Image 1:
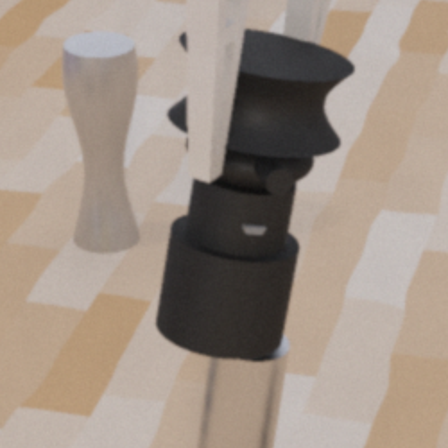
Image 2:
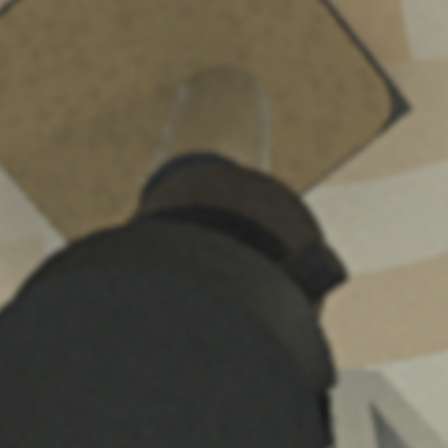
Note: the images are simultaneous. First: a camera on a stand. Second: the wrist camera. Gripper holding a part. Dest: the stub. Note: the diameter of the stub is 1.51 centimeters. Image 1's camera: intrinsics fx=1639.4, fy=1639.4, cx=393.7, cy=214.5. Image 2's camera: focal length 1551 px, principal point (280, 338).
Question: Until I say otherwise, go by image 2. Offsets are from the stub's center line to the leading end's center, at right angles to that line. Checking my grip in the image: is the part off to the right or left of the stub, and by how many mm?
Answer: Right, 2.7 mm

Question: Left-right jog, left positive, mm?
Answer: 2.7 mm

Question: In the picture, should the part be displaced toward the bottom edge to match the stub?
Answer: No

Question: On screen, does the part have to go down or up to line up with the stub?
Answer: Up

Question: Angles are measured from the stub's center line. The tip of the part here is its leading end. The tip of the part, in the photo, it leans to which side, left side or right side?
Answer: right
